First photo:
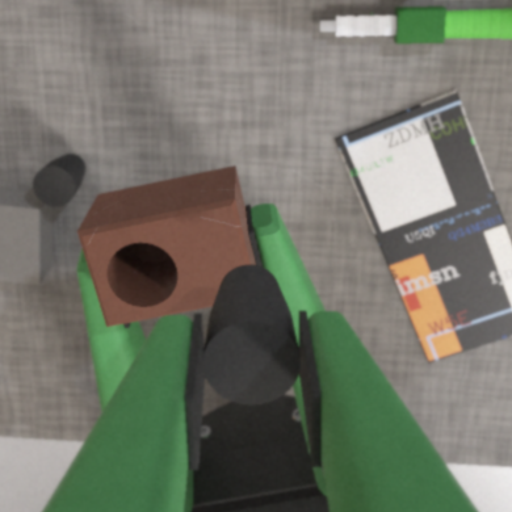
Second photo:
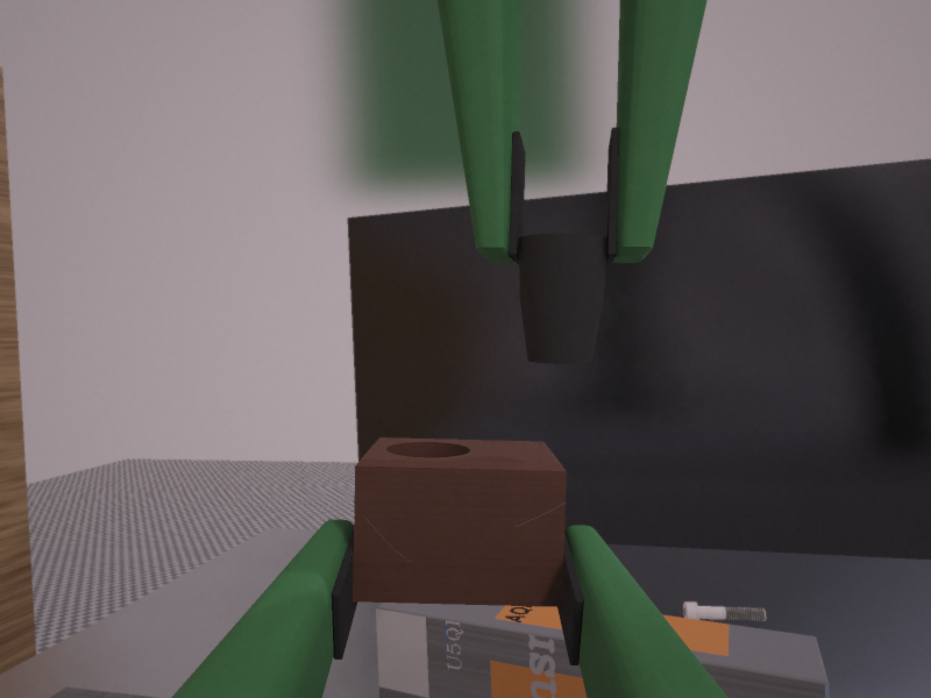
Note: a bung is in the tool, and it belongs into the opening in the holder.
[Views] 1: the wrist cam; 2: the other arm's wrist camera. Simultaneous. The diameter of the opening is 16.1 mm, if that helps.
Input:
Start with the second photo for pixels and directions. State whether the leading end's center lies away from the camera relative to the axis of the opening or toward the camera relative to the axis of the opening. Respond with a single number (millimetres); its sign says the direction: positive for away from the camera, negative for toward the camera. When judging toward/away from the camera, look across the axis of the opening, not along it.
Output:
1
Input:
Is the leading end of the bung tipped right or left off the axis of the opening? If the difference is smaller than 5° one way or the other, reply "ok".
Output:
ok
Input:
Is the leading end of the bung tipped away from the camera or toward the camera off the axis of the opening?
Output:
Away
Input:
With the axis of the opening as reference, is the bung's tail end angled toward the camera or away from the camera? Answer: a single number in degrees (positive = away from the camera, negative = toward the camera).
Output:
-3
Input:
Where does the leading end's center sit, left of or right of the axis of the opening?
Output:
Right
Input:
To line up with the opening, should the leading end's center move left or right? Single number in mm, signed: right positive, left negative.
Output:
-24
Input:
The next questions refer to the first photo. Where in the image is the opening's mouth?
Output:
(142, 275)
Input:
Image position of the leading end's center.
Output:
(249, 291)
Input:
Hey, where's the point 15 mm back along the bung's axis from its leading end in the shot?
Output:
(250, 335)
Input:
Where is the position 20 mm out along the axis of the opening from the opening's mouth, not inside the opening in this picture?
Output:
(128, 322)
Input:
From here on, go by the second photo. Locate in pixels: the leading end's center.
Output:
(559, 361)
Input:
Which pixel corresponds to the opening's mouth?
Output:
(428, 449)
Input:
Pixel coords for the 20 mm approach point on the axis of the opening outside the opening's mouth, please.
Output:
(430, 344)
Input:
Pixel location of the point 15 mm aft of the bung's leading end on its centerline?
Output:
(561, 281)
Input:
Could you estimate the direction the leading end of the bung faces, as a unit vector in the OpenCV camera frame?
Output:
[-0.02, 1.00, 0.07]
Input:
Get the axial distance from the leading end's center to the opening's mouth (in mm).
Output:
17 mm
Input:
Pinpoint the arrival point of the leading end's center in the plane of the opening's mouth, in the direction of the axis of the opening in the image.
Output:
(556, 452)
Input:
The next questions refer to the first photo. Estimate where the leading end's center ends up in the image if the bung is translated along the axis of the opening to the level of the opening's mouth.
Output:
(248, 253)
